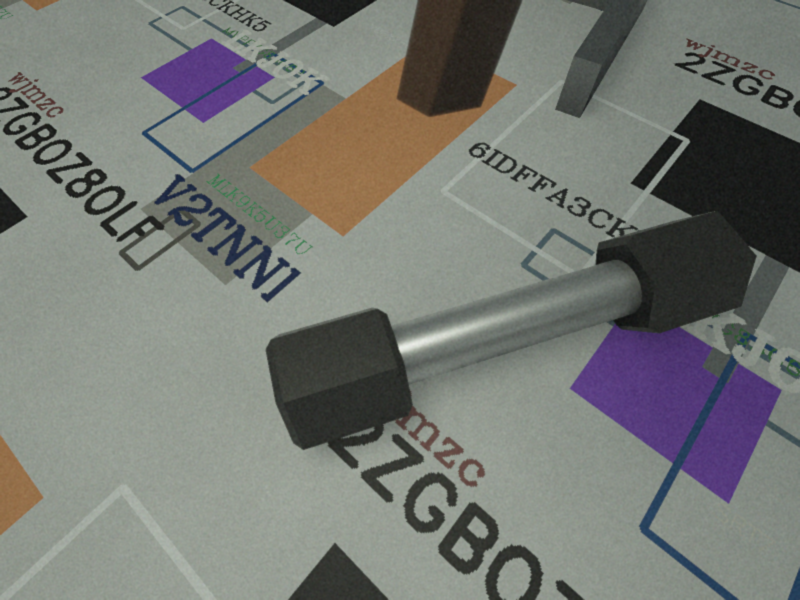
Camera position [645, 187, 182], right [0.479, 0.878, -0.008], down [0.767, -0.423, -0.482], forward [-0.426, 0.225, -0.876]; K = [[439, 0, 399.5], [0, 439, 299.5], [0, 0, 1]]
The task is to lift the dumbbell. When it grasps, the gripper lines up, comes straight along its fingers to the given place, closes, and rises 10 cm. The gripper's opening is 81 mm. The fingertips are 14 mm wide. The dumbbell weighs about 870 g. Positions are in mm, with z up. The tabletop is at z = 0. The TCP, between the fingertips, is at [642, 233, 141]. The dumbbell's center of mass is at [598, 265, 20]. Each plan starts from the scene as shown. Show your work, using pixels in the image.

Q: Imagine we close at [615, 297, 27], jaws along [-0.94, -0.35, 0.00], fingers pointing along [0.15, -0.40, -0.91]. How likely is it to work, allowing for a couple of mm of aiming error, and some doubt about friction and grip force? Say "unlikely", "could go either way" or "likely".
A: Open fingertips: [522, 256] and [709, 376]
Their height above the table: 27 mm
Way in: clear.
The fingers overlap it by 9 mm from their tips.
They meet a corner or a slope.
That's too steep for friction to hold.
Answer: unlikely

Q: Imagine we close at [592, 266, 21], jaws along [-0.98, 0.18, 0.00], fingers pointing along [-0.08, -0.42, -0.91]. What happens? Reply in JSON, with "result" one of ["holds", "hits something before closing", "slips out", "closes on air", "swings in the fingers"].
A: Open fingertips: [469, 232] and [554, 399]
Their height above the table: 21 mm
Way in: clear.
The fingers overlap it by 15 mm from their tips.
Width at the pads: 23 mm
Once gripped, the pads press on it head-on.
Weight: about 870 g
Center of mass: [513, 320]
The pads can hold that.
Answer: {"result": "holds"}

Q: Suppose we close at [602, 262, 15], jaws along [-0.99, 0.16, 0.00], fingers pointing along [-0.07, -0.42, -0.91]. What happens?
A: Open fingertips: [472, 260] and [560, 431]
Their height above the table: 15 mm
Way in: clear.
The fingers overlap it by 23 mm from their tips.
Width at the pads: 23 mm
Once gripped, the pads press on it head-on.
Weight: about 870 g
Center of mass: [513, 320]
The pads can hold that.
Answer: It's held firmly, and lifts cleanly.

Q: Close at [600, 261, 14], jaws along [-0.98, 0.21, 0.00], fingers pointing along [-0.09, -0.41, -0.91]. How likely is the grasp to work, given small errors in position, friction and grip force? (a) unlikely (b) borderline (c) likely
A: Open fingertips: [471, 258] and [550, 431]
Their height above the table: 14 mm
Way in: clear.
The fingers overlap it by 23 mm from their tips.
Width at the pads: 23 mm
Once gripped, the pads press on it head-on.
Weight: about 870 g
Center of mass: [513, 320]
The pads can hold that.
Answer: c
